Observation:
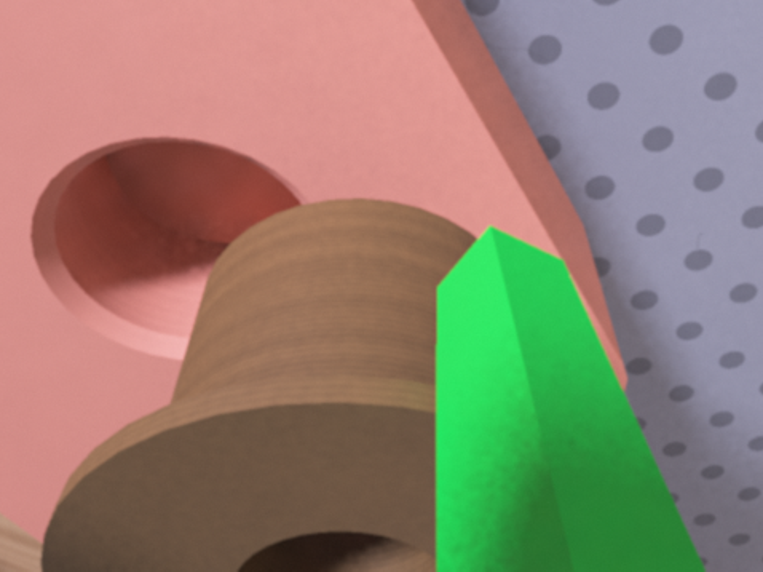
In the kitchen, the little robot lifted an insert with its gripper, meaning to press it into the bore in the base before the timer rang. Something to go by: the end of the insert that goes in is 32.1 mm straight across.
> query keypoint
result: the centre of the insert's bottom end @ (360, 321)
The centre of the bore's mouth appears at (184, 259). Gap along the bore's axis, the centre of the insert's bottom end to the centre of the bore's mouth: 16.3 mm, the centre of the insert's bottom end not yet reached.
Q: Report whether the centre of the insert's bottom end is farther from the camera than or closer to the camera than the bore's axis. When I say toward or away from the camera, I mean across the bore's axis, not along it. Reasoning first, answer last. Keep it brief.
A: Leading end at (360, 321), bore at (184, 259)
Gap along the axis ≈ 16.3 mm
Pushed straight in, it lands at (367, 217)
Its miss has a component of 73.8 px closer to the camera
Scale that way ≈ 6.2 px/mm
Offset = 73.8 / 6.2 = 11.9 mm
So: Closer
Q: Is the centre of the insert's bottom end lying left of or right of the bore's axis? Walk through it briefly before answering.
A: Leading end at (360, 321), bore at (184, 259)
Gap along the axis ≈ 16.3 mm
Pushed straight in, it lands at (367, 217)
Its miss has a component of 170.2 px right
Scale that way ≈ 8.29 px/mm
Offset = 170.2 / 8.29 = 20.5 mm
So: Right
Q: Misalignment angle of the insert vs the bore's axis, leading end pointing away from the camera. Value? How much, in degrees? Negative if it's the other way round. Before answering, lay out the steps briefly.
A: Leading end at (360, 321)
20 mm back along its center line: (348, 511)
If it were straight, that would be at (348, 511)
The difference has a component of 0.0 px farther from the camera
At about 7.48 px/mm, that's 0.0 / 7.48 = 0.0 mm
Its back end leans asin(0.0 / 20) = 0° that way
So: 0
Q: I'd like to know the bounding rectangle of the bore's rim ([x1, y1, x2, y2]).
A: [48, 152, 316, 349]
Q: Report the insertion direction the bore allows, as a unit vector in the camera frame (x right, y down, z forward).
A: [-0.01, -0.51, 0.86]
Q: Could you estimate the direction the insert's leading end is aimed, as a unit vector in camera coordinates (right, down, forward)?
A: [-0.01, -0.51, 0.86]
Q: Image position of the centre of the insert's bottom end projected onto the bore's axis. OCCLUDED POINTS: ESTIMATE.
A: (147, 366)
